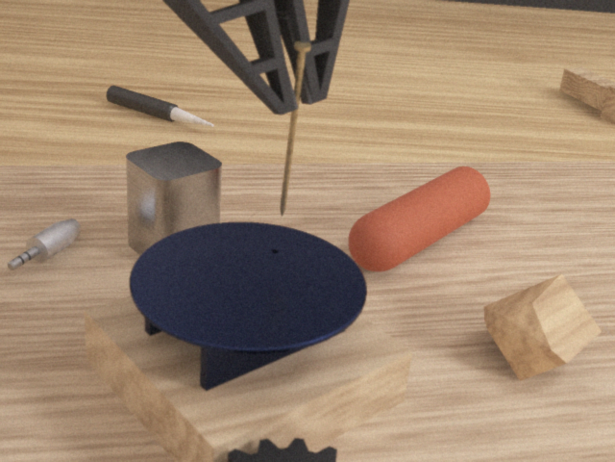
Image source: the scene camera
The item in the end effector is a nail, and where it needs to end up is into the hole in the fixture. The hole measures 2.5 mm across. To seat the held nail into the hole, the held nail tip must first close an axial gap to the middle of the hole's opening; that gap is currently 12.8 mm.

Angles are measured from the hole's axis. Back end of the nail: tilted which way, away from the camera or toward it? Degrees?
Toward the camera, 10°

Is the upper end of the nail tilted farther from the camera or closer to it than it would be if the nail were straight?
closer

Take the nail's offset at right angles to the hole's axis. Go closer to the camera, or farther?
Farther.

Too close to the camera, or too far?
Too close.

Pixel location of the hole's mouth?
x=274, y=251

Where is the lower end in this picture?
x=281, y=216

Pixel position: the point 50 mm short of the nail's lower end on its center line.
x=300, y=62

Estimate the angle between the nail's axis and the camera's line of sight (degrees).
53°

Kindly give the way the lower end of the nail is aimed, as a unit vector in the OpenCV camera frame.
[-0.12, 0.78, 0.62]

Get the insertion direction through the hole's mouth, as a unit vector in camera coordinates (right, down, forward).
[-0.08, 0.87, 0.48]

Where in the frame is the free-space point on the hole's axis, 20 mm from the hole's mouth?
x=279, y=192

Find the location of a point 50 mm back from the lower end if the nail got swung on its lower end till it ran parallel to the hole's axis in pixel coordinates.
x=294, y=49

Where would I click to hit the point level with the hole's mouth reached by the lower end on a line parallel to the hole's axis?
x=278, y=253
